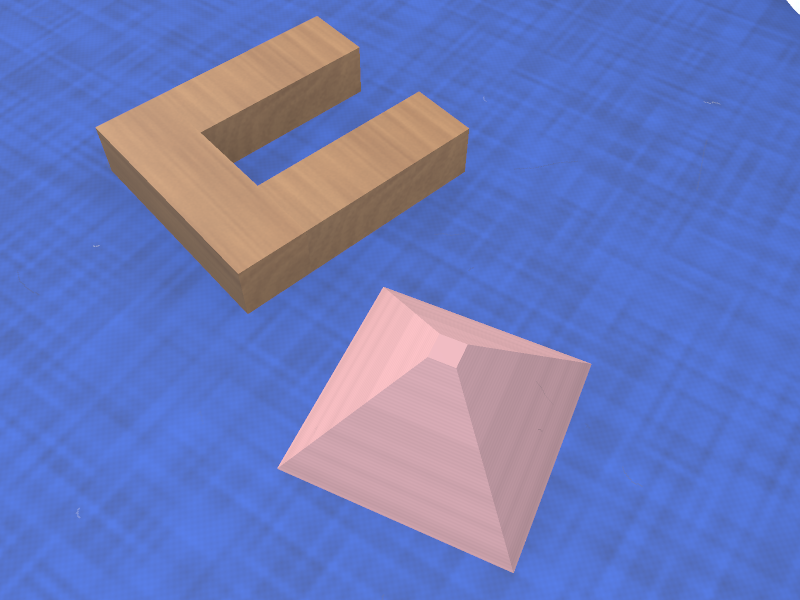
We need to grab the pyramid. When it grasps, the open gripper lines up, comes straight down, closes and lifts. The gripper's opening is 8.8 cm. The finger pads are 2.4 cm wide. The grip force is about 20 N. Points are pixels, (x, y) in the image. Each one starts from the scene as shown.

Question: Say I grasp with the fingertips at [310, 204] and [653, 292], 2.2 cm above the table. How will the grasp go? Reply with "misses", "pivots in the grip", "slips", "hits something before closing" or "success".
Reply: misses

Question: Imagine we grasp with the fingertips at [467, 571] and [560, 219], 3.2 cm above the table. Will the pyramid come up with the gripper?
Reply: No
